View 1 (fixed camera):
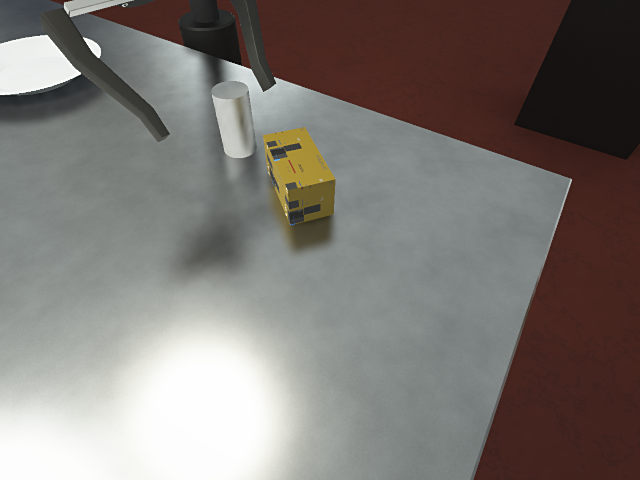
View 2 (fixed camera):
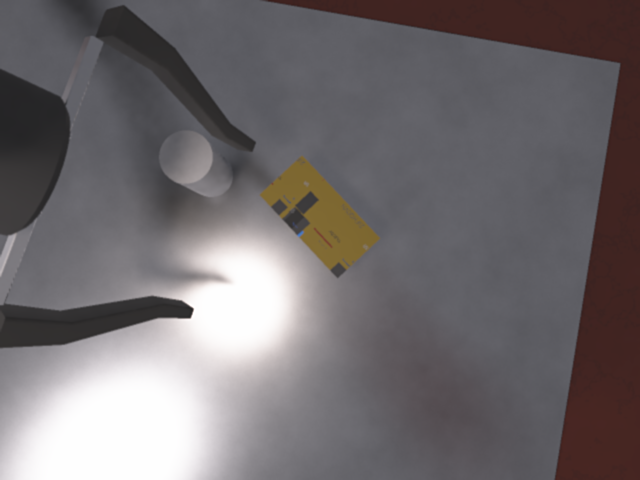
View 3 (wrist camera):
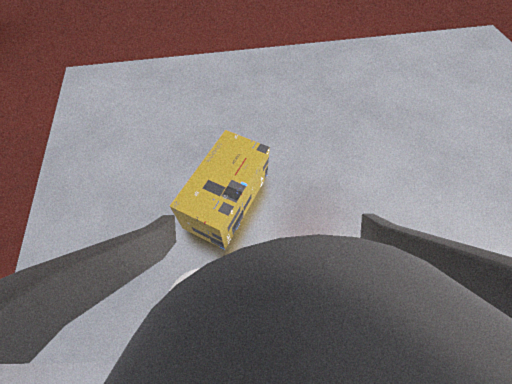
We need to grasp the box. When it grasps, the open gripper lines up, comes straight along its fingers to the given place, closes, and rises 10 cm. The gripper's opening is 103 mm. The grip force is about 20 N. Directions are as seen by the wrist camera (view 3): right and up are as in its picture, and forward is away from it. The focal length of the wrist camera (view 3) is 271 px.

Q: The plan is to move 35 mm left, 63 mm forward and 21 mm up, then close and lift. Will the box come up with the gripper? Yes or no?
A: Yes

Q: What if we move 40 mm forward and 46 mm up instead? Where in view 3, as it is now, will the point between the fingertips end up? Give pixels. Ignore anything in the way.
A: [266, 155]

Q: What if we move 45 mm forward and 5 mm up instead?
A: [265, 212]

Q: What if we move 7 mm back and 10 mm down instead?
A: [269, 248]

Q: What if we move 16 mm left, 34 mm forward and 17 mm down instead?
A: [243, 246]

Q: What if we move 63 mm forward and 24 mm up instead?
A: [265, 187]

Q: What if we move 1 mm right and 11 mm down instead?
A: [270, 247]

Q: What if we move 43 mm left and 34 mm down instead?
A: [192, 289]

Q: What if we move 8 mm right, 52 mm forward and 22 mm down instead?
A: [276, 248]
